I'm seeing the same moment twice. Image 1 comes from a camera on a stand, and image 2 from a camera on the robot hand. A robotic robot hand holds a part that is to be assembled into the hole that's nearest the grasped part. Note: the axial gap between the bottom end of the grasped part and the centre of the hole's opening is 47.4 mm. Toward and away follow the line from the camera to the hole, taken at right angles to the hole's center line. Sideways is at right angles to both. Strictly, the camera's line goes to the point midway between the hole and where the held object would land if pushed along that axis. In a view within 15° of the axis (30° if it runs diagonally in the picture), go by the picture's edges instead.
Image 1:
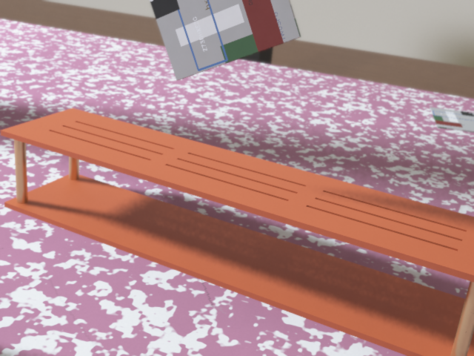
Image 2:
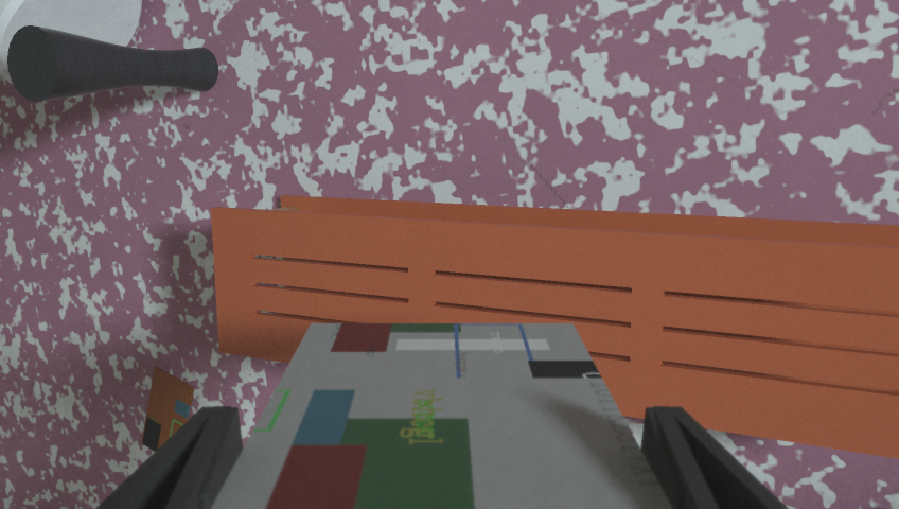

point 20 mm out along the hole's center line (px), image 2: (494, 297)
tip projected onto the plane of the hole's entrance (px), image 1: (224, 181)
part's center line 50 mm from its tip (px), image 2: (441, 418)
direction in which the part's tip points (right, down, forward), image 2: [0.00, -0.19, 0.98]
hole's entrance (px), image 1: (224, 181)
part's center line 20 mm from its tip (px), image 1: (217, 5)
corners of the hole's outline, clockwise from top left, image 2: (435, 270), (627, 287), (627, 292), (435, 275)
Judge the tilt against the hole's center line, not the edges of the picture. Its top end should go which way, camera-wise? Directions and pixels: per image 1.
Toward the camera.
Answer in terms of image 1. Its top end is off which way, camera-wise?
Away from the camera.
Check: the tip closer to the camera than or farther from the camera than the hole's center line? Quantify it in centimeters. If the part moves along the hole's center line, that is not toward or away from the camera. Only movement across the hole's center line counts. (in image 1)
farther, 0.01 cm
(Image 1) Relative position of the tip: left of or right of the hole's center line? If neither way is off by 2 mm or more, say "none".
none
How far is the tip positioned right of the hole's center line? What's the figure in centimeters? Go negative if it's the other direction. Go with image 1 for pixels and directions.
-0.01
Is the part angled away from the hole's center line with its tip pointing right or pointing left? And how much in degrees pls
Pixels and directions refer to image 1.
right, 23°
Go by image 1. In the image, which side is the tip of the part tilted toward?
Right
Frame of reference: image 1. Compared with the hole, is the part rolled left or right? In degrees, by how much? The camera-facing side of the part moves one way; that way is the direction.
left, 1°
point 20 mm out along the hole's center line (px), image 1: (228, 132)
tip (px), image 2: (441, 325)
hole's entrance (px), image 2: (526, 281)
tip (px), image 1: (235, 60)
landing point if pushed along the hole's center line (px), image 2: (526, 281)
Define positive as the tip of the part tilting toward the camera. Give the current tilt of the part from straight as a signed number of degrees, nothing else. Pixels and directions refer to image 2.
-23
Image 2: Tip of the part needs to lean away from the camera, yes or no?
No
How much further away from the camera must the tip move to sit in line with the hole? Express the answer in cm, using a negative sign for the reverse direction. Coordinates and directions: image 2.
0.01
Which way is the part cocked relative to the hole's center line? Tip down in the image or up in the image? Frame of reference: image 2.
up
